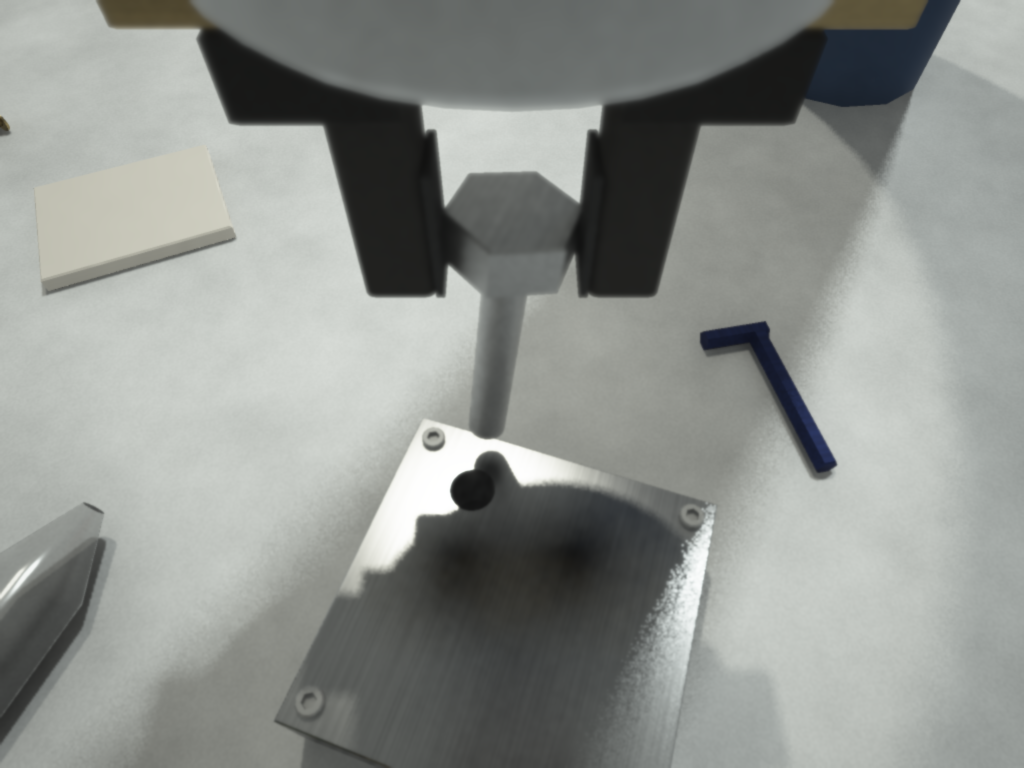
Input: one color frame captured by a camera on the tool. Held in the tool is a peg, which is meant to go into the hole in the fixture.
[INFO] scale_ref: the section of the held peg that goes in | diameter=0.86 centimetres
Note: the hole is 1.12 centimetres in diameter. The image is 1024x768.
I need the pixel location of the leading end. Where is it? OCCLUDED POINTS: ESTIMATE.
[486, 426]

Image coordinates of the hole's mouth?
[472, 489]

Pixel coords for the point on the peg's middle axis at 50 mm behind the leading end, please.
[507, 268]

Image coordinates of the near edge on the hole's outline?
[473, 510]

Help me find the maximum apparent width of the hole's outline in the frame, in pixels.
46 px

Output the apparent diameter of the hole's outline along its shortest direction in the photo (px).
42 px

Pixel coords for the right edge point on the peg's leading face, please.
[501, 425]

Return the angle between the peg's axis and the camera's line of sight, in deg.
35°

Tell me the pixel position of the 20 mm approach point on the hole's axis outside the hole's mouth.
[467, 449]

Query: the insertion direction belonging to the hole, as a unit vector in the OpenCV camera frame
[0.00, 0.57, 0.82]

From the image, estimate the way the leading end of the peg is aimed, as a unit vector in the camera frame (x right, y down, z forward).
[-0.10, 0.62, 0.78]

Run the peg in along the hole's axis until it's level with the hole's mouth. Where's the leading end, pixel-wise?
[487, 449]

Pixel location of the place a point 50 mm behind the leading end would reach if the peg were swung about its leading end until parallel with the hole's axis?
[477, 279]

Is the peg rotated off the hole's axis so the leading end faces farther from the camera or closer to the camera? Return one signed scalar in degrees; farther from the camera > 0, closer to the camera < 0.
-3

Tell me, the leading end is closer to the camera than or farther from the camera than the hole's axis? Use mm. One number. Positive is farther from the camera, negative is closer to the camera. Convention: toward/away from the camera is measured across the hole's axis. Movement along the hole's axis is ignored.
10.8

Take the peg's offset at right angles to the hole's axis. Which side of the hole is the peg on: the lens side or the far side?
the far side

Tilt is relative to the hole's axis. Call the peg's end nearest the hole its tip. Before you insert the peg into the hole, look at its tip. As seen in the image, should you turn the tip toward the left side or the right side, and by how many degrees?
The right side, 6 degrees

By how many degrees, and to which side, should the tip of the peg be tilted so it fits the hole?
6° to the right

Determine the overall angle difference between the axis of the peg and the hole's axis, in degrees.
7°
